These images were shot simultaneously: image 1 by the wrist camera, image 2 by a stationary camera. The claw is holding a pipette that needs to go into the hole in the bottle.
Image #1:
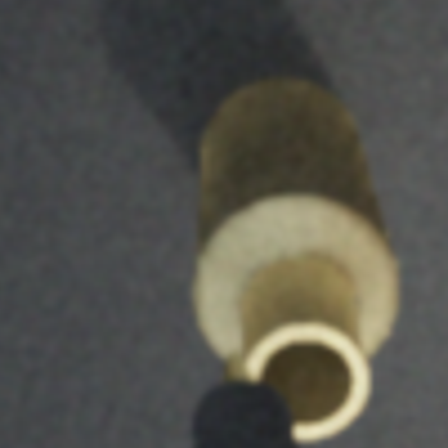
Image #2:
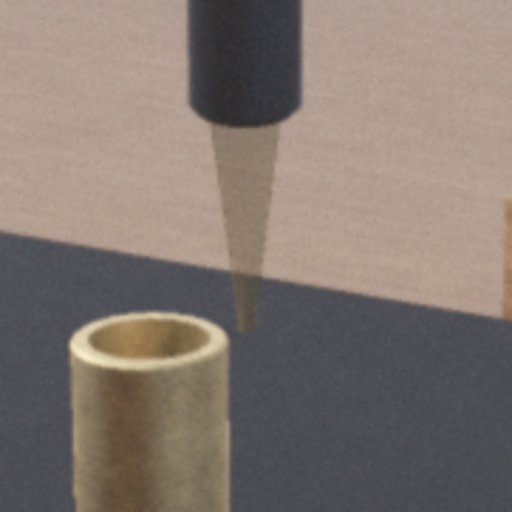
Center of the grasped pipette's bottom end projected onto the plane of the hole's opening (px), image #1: (234,351)
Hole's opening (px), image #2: (149,338)
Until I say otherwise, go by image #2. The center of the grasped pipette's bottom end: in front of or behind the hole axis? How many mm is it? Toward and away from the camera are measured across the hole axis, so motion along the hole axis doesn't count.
In front, 1.1 mm
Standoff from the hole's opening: 1.2 mm
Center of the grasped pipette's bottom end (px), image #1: (234,355)
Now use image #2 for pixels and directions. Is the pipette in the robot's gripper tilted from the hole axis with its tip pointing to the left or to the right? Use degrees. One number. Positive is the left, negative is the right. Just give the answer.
0
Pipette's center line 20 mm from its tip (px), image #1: (240,400)
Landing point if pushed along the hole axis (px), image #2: (247,339)
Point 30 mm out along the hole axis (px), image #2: (144,101)
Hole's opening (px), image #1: (305,382)
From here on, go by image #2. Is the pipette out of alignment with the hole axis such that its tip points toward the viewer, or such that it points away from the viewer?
Away
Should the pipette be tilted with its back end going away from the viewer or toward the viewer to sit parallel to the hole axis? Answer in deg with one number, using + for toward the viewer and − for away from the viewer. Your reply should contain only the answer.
-6
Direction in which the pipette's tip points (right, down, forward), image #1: [0.00, -0.26, 0.96]
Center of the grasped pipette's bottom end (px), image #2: (247,330)
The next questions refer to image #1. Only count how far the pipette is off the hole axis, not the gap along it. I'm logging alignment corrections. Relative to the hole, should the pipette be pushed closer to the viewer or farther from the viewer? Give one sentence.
It should be pushed farther from the viewer.
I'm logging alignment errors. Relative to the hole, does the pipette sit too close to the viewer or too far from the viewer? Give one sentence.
It sits too close to the viewer.
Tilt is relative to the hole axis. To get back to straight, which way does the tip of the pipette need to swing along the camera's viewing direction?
Toward the camera
